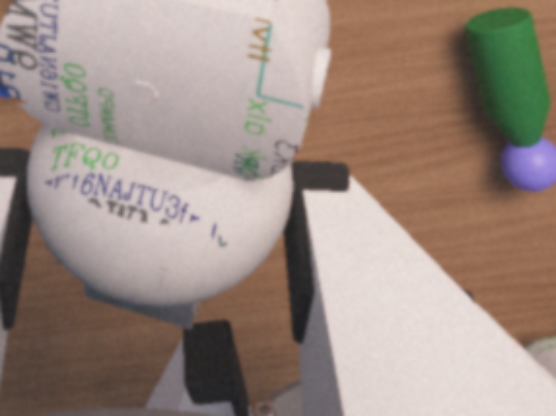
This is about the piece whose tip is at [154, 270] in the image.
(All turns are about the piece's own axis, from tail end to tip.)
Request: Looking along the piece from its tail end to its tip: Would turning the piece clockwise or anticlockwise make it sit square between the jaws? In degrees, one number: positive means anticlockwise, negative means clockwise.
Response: 16
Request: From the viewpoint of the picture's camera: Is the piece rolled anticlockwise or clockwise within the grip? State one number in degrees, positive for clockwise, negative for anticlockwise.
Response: 16
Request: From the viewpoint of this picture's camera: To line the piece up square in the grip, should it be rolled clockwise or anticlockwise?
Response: anticlockwise
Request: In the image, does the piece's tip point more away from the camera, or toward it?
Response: away
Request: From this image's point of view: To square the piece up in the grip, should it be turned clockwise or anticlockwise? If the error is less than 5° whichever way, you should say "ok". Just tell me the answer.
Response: anticlockwise
